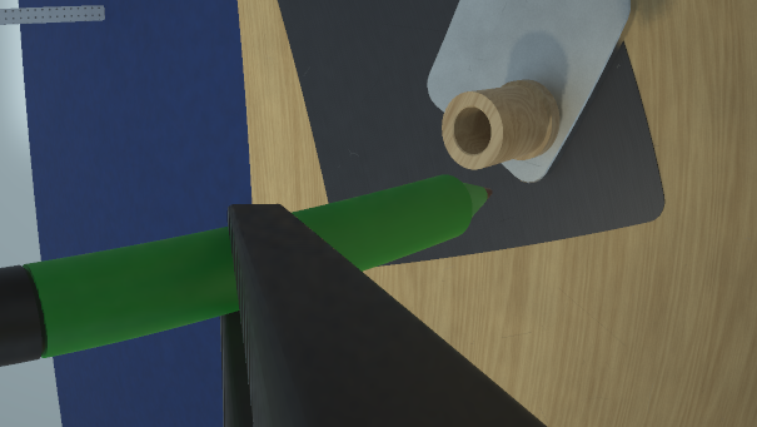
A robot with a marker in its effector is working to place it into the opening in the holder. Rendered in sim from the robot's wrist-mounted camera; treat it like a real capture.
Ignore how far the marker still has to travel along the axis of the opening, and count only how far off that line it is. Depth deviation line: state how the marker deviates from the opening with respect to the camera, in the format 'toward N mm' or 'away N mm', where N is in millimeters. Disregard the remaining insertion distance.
toward 33 mm
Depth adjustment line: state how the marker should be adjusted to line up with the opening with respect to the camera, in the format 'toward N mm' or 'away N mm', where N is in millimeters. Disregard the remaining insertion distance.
away 33 mm
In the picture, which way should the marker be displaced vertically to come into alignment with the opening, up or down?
Up
